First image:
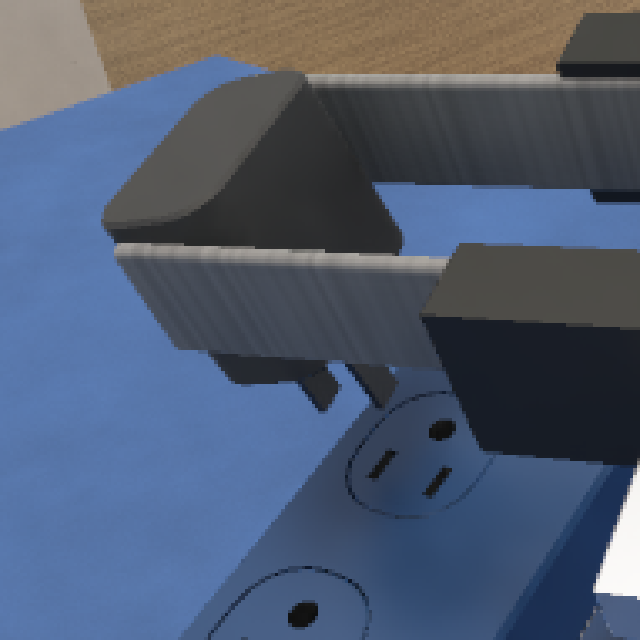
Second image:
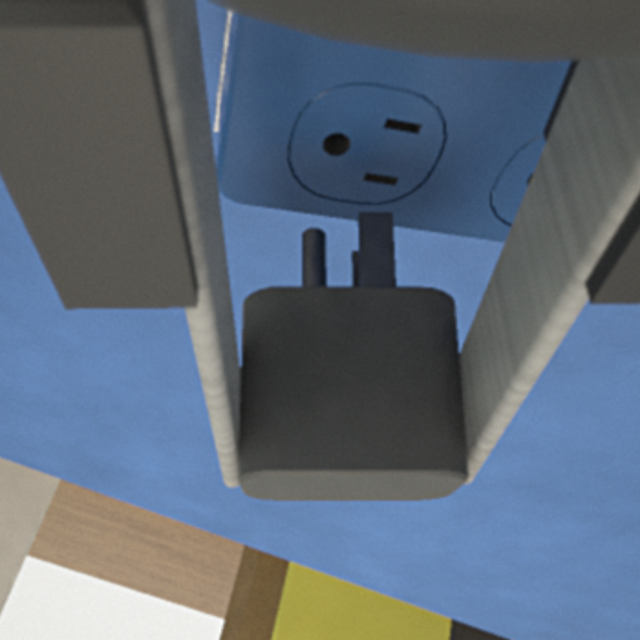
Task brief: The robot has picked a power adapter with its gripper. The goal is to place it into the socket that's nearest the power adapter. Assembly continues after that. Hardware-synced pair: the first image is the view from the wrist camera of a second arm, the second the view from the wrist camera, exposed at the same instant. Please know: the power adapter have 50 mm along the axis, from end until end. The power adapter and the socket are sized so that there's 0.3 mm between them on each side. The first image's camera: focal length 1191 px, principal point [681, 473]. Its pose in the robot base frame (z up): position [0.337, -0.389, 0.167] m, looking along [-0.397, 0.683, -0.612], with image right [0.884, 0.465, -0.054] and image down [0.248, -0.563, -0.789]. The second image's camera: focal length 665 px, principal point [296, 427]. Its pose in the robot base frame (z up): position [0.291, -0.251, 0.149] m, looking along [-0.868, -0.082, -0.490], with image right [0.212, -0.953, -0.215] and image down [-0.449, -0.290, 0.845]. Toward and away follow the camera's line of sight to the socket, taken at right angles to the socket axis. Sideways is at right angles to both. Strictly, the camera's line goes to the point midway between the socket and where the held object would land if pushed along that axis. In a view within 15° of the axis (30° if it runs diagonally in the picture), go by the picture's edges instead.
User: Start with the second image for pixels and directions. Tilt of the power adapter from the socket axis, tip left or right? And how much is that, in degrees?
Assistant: 2.5° right
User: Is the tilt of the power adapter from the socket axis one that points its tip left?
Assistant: No
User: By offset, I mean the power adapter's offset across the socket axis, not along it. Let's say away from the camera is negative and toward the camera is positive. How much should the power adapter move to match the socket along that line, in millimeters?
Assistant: +6.5 mm
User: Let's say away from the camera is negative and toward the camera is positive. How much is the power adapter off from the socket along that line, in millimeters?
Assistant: -6.5 mm
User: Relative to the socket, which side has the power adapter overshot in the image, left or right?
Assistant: Left
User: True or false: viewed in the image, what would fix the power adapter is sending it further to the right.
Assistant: True
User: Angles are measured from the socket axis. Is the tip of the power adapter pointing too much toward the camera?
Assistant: Yes
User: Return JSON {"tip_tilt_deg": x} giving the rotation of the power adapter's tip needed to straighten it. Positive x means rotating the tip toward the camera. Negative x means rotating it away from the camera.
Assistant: {"tip_tilt_deg": -10.1}
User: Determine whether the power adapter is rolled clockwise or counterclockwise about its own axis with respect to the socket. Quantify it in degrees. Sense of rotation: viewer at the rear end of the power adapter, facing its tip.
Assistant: 11.6° counterclockwise
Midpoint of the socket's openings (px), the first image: [425, 452]
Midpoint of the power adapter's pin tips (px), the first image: [372, 378]
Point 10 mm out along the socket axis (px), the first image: [406, 416]
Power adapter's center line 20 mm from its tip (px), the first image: [311, 293]
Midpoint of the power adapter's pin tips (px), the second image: [344, 233]
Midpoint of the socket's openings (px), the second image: [366, 149]
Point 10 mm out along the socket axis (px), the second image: [369, 187]
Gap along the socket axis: 14.3 mm
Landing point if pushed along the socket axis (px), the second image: [340, 179]
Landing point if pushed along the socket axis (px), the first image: [399, 431]
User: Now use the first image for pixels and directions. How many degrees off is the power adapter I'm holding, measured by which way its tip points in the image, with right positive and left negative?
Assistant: 7.0°
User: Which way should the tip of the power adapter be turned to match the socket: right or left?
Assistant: Left
